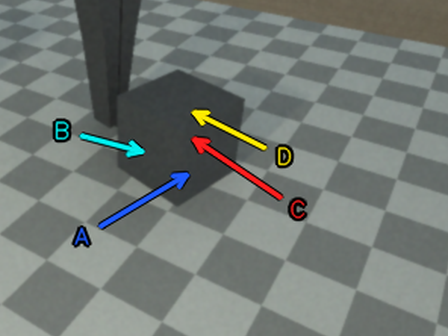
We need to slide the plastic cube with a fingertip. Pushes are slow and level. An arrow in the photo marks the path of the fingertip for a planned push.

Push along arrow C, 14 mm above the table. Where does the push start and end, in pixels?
From (280, 197) to (194, 139)

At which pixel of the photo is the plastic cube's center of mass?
(177, 134)

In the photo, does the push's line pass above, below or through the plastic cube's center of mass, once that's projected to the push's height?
Above it

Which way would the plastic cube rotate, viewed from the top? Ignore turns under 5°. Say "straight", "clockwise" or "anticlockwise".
anticlockwise
